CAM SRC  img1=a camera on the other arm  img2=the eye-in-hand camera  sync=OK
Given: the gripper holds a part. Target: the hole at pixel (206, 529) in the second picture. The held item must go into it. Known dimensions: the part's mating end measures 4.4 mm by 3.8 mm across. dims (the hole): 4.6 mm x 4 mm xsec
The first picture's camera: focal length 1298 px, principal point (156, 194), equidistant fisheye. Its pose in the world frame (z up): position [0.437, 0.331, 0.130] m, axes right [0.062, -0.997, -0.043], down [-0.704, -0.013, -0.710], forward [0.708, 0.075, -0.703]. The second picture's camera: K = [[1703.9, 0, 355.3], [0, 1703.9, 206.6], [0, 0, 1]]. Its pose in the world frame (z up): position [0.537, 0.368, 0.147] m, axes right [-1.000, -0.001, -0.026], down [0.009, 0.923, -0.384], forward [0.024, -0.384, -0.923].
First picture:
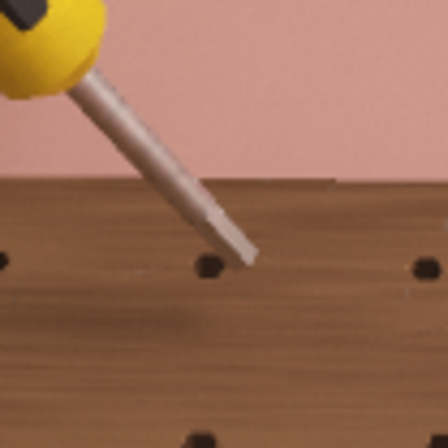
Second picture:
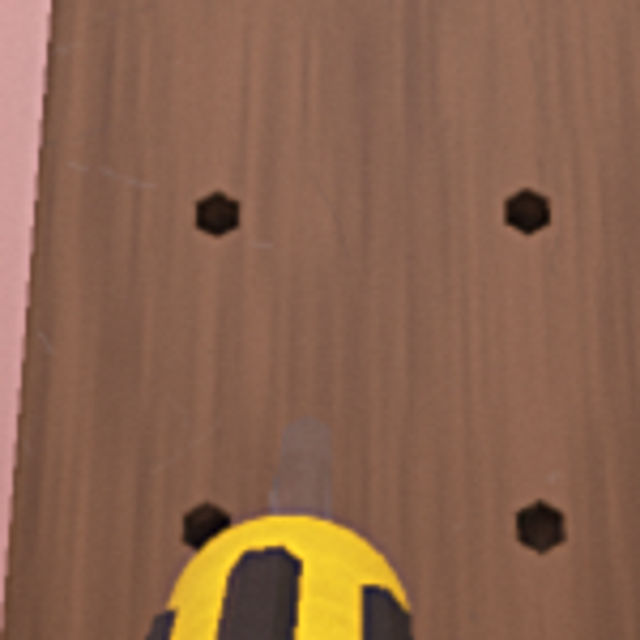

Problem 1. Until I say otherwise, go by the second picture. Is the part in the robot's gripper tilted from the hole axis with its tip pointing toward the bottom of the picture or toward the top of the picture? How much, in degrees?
32° up

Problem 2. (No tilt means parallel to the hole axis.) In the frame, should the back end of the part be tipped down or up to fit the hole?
up

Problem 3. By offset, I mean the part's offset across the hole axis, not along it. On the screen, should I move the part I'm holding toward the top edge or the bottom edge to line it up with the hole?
bottom

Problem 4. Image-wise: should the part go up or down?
Down

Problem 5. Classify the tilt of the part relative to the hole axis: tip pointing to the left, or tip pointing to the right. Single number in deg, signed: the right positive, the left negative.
-1
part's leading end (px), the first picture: (243, 258)
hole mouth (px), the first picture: (208, 265)
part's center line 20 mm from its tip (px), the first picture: (151, 157)
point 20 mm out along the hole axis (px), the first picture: (205, 155)
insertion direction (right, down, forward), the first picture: [0.04, 0.71, 0.70]
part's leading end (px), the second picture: (307, 439)
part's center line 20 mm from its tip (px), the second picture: (299, 523)
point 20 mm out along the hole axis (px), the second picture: (177, 473)
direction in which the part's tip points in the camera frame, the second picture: [0.00, -0.16, 0.99]
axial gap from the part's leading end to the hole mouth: 11.5 mm
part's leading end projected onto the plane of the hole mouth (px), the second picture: (314, 473)
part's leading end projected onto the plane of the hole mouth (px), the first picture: (243, 319)
